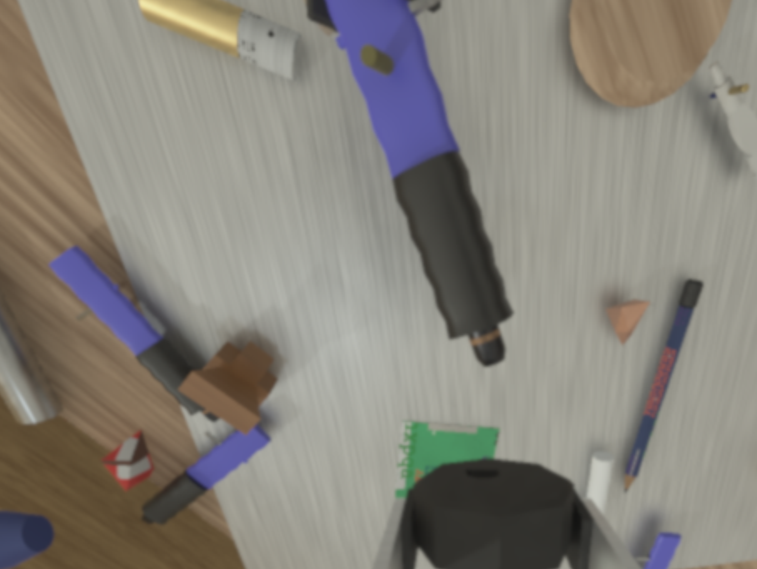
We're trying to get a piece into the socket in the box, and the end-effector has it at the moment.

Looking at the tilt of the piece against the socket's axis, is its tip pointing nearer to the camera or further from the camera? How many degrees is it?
further, 8 degrees
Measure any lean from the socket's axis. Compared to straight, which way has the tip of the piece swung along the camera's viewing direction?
Away from the camera
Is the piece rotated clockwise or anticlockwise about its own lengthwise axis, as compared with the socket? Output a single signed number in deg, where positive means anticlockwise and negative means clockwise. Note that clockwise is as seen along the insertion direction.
-18
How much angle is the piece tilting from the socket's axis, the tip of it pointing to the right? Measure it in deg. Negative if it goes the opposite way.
20
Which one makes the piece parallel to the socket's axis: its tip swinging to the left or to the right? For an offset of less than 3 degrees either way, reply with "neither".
left
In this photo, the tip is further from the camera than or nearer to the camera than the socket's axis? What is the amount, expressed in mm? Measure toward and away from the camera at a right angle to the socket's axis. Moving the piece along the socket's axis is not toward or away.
further, 0.8 mm
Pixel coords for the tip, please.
[494, 362]
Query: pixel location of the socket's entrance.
[483, 472]
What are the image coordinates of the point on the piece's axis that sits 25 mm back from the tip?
[456, 255]
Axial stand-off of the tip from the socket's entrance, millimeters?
26.9 mm
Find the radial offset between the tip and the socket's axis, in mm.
2.3 mm
